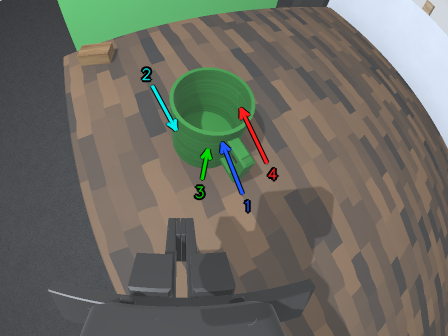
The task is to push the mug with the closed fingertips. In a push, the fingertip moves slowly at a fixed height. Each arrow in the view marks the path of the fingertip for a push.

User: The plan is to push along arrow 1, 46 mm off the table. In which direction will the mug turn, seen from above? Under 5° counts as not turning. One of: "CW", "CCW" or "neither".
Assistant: neither
